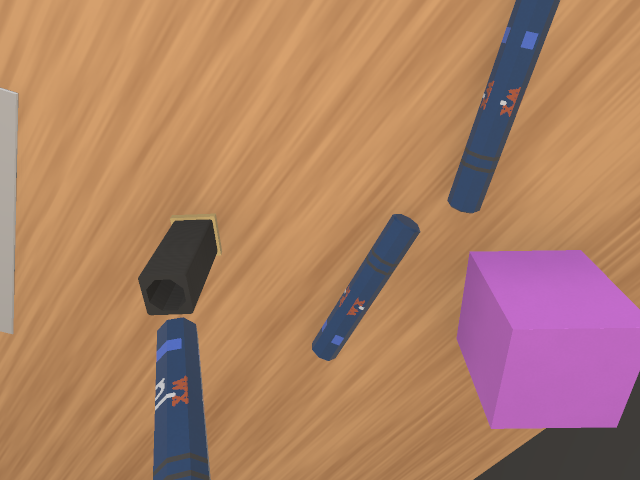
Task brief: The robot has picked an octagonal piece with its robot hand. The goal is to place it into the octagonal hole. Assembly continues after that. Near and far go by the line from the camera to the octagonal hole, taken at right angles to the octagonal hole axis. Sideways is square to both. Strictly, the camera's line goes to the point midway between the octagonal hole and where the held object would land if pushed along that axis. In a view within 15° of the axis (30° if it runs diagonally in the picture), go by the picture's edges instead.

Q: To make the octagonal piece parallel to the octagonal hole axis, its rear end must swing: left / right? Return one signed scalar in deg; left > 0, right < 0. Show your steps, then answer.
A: Leading end at (177, 331)
50 mm back along its center line: (181, 444)
If it were straight, that would be at (127, 450)
The difference has a component of 46.0 px right
At about 3.72 px/mm, that's 46.0 / 3.72 = 12.4 mm
Its rear end leans asin(12.4 / 50) = 14° that way, so its leading end points left
=> 14
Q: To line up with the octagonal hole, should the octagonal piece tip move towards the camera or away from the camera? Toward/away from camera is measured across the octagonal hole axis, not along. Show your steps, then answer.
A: Leading end at (177, 331), octagonal hole at (166, 295)
Gap along the axis ≈ 11.1 mm
Pushed straight in, it lands at (185, 313)
Its miss has a component of 9.6 px away from the camera
Scale that way ≈ 2.09 px/mm
Offset = 9.6 / 2.09 = 4.6 mm
=> towards
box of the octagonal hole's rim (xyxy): [146, 279, 185, 310]
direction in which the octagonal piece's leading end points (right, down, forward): [-0.28, -0.46, 0.84]
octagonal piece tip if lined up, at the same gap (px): (157, 313)
